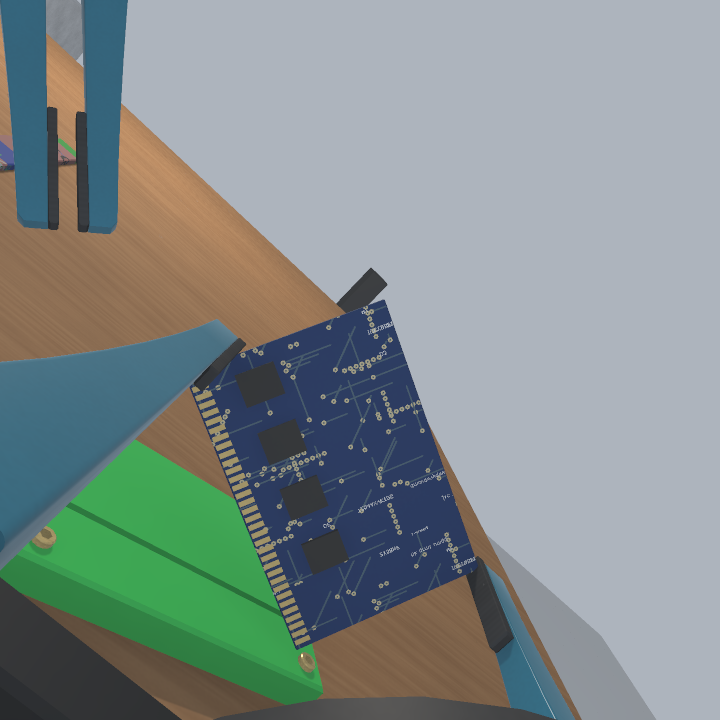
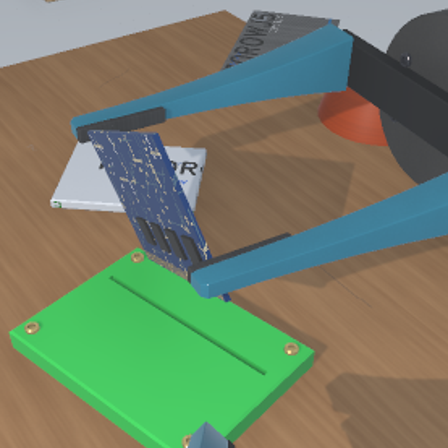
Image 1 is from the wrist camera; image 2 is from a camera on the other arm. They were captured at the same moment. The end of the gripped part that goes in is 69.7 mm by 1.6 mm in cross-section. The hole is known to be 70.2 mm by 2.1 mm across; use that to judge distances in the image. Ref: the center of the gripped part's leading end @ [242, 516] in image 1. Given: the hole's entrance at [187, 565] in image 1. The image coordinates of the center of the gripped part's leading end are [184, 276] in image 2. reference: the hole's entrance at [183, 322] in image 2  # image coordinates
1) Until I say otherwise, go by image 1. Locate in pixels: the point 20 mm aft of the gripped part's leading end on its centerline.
[324, 482]

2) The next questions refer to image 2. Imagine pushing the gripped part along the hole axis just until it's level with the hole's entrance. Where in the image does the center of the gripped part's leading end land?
[186, 319]

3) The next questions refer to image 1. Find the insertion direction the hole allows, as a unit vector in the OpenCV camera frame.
[-0.69, 0.71, 0.13]

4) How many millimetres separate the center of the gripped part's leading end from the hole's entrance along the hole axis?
18.6 mm

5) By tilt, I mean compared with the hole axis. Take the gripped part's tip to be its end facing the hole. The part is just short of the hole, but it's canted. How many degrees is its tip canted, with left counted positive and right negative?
+23.6°

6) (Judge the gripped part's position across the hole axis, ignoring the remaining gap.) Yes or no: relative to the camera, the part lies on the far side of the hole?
No

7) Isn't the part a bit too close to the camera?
Yes

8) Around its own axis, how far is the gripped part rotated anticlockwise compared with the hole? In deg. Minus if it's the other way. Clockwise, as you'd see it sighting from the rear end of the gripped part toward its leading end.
-20.5

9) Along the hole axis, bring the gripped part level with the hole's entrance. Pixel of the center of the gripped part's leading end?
[188, 570]

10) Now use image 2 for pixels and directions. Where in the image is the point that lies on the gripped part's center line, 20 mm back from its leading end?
[157, 219]

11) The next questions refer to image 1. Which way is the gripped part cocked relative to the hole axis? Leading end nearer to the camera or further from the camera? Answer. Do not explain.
Nearer

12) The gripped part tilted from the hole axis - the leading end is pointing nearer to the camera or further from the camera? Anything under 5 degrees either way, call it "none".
Nearer

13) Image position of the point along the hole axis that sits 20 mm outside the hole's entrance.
[245, 507]

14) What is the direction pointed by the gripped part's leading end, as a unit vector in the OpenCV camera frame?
[-0.92, 0.36, -0.14]

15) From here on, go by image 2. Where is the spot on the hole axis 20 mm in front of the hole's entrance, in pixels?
[181, 276]

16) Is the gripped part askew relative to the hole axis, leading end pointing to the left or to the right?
Right
